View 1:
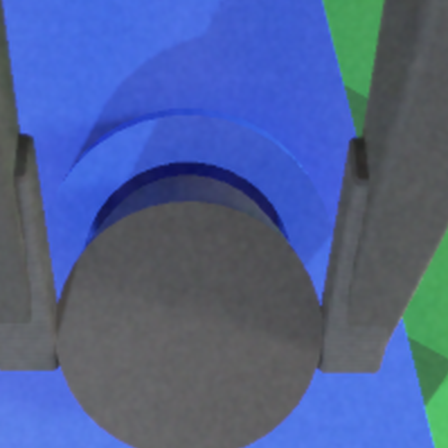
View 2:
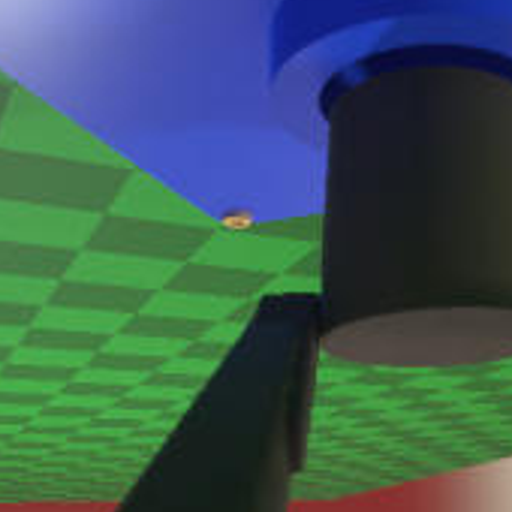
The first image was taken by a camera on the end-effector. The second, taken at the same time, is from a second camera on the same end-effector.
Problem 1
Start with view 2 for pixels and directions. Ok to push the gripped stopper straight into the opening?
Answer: Yes. It's lined up and straight, so slide it straight in.
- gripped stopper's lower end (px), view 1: (187, 270)
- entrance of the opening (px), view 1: (187, 267)
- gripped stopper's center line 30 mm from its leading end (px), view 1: (188, 326)
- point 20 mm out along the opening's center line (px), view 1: (188, 300)
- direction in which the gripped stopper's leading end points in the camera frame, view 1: [-0.01, -0.33, 0.94]
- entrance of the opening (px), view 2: (429, 102)
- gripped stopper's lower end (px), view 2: (430, 116)
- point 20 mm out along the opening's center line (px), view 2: (436, 228)
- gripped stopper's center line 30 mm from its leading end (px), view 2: (441, 312)
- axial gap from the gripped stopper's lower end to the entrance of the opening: 2.3 mm
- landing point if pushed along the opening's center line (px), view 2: (429, 102)
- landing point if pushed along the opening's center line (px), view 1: (187, 267)

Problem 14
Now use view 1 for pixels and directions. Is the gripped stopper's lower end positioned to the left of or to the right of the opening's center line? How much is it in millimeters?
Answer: 0.0 mm
